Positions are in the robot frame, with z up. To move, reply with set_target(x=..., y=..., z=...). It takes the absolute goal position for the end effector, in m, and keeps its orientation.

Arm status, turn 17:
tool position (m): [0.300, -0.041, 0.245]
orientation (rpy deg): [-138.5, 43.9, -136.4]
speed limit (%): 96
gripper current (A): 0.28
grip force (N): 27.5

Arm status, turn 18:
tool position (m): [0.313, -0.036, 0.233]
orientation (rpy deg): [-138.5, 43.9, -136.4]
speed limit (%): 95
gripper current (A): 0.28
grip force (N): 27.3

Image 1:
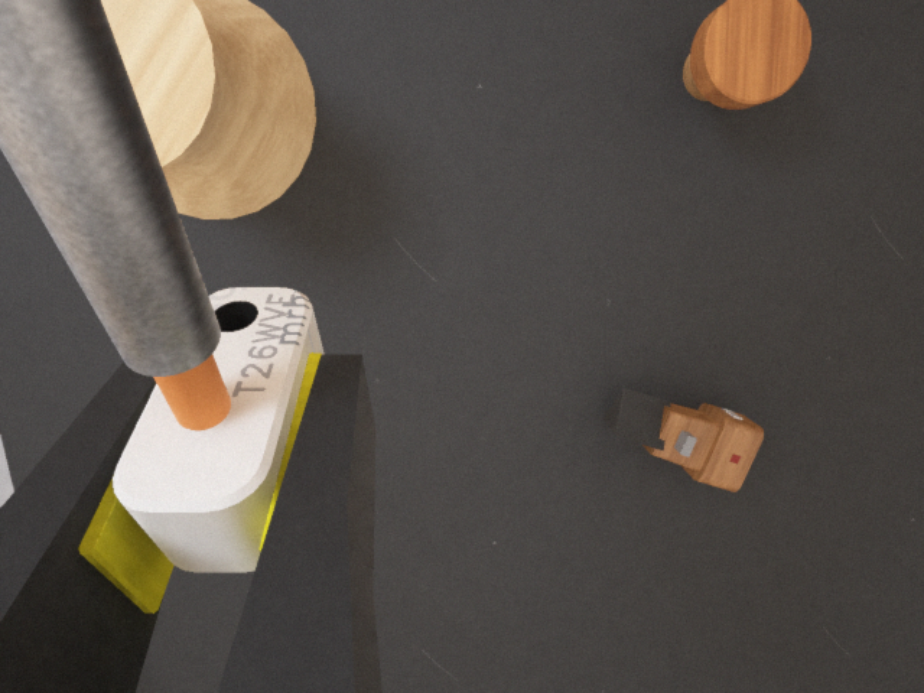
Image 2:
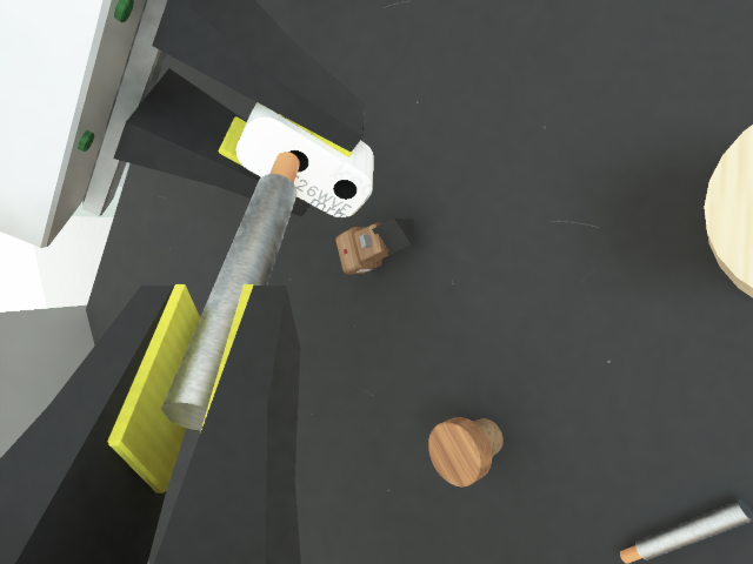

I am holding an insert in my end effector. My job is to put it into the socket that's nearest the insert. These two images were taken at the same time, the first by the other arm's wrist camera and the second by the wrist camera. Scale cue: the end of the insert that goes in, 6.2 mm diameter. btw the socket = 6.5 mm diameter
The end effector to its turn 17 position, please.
set_target(x=0.300, y=-0.041, z=0.245)
